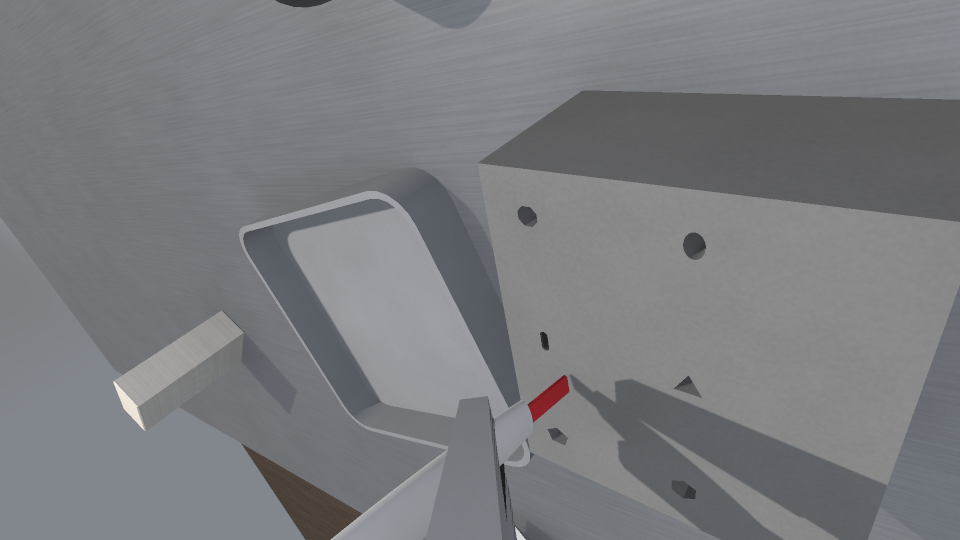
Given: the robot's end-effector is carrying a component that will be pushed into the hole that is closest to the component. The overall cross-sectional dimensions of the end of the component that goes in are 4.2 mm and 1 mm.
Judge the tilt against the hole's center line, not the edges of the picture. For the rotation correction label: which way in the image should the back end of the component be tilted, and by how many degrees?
Right, 10°

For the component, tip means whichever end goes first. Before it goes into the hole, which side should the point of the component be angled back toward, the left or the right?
It should be angled back toward the left.

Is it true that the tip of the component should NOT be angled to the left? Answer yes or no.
no

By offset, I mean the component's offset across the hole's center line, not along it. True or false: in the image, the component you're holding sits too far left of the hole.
False

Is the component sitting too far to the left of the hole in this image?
No

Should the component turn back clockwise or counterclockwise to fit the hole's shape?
clockwise

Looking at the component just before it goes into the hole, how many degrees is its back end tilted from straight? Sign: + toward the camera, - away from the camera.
+3°

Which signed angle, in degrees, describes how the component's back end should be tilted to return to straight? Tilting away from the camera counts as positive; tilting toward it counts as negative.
+3°

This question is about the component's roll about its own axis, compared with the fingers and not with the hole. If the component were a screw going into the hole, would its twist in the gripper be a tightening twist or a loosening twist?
It would be a loosening twist of 9 degrees.

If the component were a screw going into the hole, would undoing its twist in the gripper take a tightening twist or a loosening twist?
It would take a tightening twist of 9 degrees.

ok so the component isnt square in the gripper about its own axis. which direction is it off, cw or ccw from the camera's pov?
ccw

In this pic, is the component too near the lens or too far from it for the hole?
Too far

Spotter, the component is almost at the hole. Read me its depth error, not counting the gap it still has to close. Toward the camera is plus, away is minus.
-4.6 mm

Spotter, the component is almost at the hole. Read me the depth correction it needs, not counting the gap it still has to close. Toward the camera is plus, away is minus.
+4.6 mm
